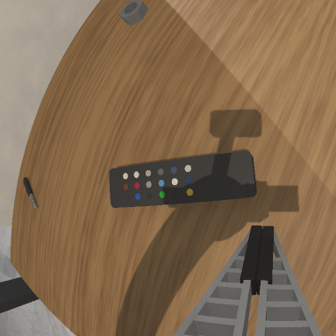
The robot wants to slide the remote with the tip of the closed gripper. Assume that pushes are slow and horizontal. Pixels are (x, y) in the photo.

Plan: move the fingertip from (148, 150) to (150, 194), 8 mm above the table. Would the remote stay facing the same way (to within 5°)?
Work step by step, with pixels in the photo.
In the photo, it goes mostly down.
The center of mass is at (175, 182).
The push's line passes left of the center of mass.
Pushing down, left of the center of mass, turns it counterclockwise.
Answer: No
